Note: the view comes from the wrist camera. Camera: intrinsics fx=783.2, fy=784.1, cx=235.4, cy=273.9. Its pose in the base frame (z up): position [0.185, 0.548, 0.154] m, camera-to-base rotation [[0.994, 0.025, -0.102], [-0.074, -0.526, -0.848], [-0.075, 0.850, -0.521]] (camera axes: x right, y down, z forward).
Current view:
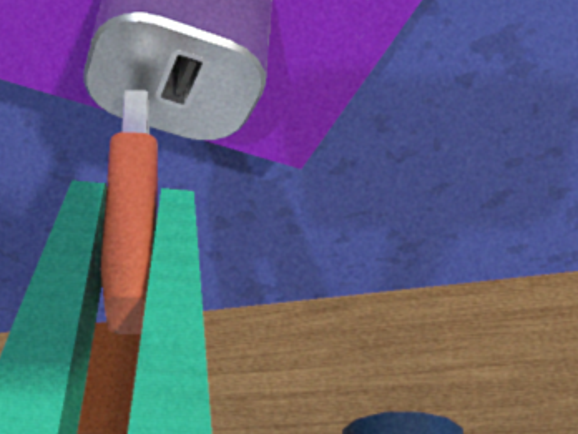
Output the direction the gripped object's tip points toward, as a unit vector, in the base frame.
[-0.10, 0.02, -0.99]
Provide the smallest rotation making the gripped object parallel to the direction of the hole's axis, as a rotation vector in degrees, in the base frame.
[-1, -6, 0]
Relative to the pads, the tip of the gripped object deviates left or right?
left
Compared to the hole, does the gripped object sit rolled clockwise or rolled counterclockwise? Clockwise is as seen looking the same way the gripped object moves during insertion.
counterclockwise
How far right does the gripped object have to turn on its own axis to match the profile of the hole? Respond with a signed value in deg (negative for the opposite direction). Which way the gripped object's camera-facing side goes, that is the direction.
+16
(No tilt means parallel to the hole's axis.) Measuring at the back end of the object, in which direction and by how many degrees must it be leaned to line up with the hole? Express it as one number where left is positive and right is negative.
+6°
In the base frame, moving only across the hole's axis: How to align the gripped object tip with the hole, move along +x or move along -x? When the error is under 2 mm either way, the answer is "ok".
+x
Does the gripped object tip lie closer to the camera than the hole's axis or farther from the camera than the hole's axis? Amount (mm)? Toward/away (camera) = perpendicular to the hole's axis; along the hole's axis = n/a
farther, 6.6 mm
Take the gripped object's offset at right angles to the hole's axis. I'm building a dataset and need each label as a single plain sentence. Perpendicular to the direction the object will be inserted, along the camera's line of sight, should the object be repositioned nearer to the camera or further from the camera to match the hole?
It should be repositioned nearer to the camera.
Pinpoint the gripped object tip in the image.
[137, 111]
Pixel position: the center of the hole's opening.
[181, 80]
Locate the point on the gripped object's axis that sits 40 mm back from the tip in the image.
[128, 287]
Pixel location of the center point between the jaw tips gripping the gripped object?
[135, 207]
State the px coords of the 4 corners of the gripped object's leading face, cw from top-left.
[124, 89], [147, 90], [149, 132], [127, 131]
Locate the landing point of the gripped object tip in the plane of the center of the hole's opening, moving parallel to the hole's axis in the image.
[140, 96]
